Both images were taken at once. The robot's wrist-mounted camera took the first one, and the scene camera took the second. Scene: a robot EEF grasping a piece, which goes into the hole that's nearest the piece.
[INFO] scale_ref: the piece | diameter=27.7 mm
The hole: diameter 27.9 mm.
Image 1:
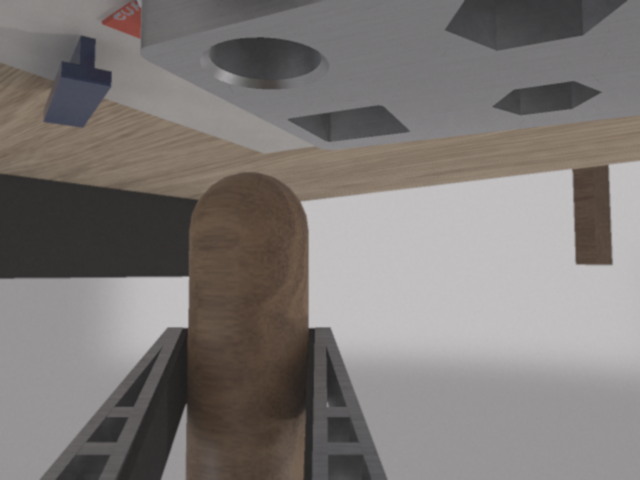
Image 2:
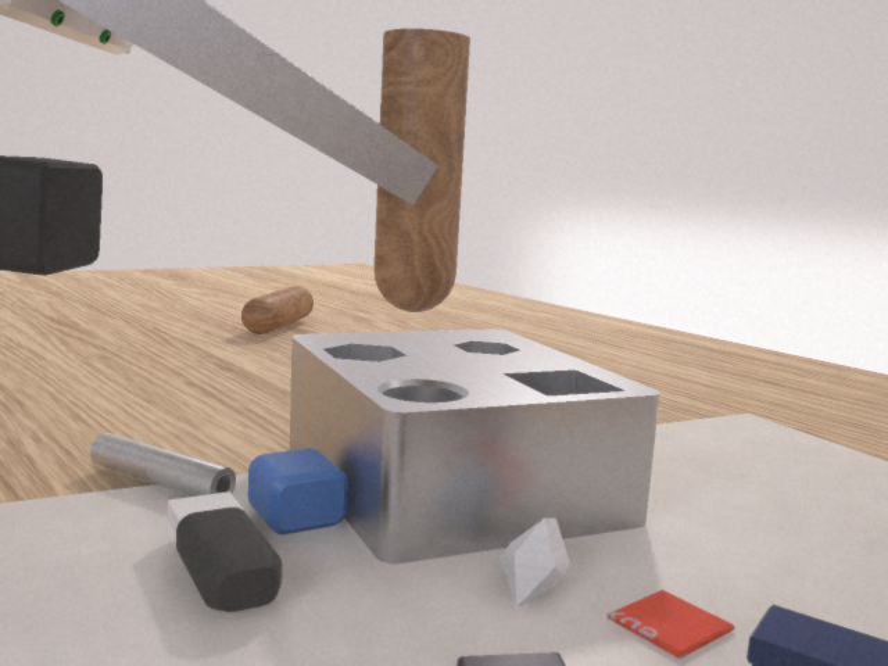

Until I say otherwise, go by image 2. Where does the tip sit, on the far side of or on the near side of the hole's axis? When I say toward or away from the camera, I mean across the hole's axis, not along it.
Near side
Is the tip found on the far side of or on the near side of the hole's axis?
Near side
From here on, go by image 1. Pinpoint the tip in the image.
[250, 174]
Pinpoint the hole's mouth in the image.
[265, 66]
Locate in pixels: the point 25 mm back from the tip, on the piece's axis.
[249, 279]
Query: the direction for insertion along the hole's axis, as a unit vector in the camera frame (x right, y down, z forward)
[0.00, -1.00, 0.07]
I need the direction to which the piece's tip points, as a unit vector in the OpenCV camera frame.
[0.00, -1.00, 0.07]
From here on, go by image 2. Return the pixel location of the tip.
[413, 311]
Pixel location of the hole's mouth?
[423, 390]
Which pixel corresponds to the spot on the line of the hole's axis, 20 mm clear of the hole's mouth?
[426, 333]
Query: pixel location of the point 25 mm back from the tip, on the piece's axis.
[417, 236]
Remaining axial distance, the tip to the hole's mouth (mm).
28 mm
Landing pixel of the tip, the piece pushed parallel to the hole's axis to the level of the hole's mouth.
[409, 391]
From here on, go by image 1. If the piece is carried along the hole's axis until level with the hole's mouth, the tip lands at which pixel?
[251, 58]
